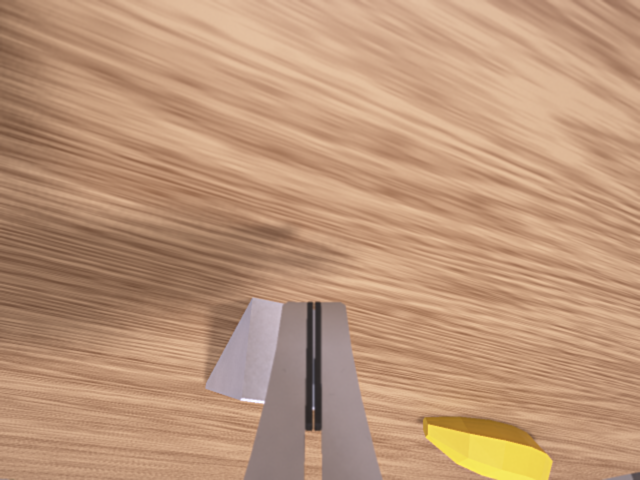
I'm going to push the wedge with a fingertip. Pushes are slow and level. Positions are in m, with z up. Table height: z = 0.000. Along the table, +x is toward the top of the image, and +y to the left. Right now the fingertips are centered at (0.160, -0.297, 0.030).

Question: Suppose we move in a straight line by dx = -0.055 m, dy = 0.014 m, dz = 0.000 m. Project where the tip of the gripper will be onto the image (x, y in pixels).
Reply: (275, 385)

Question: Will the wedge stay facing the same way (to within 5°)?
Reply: Yes
